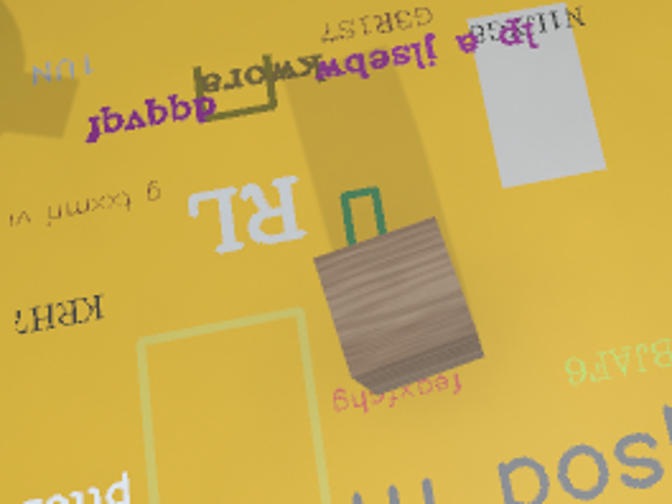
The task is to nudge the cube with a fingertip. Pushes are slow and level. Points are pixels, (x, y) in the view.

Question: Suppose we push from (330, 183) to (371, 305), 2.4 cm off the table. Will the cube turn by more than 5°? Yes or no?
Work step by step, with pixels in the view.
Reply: In the view, it goes mostly down.
The center of mass is at (404, 310). Projected to the push's height, it's at (398, 301).
The push's line passes left of the center of mass.
Pushing down, left of the center of mass, turns it counterclockwise.
Answer: Yes
